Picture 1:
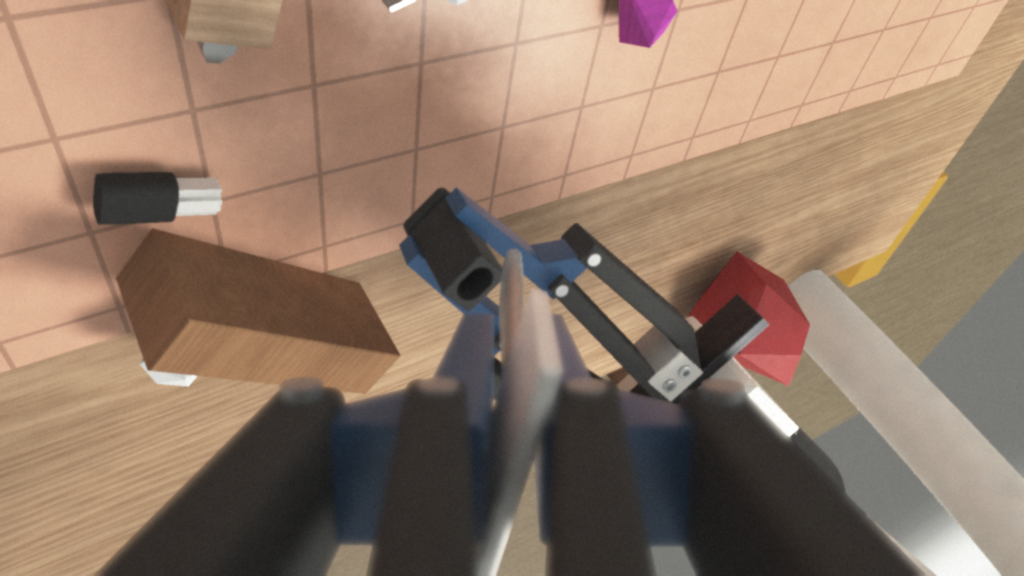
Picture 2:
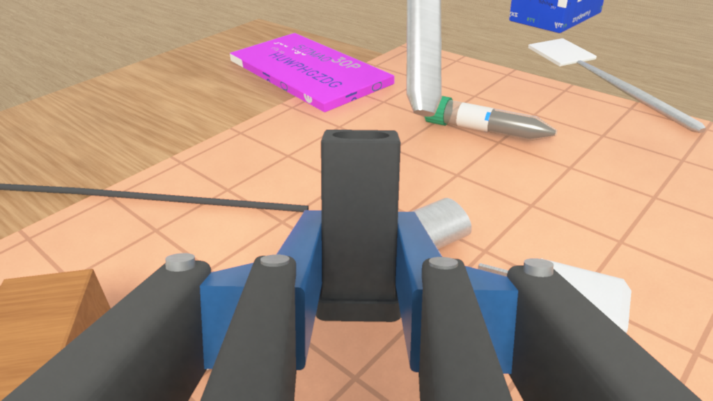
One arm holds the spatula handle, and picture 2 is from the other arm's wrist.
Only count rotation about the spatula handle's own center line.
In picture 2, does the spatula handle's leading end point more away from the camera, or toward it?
toward

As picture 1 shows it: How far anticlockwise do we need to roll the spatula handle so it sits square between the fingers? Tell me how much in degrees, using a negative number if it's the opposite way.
16.6

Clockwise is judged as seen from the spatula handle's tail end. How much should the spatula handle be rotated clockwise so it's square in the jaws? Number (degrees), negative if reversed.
-16.6
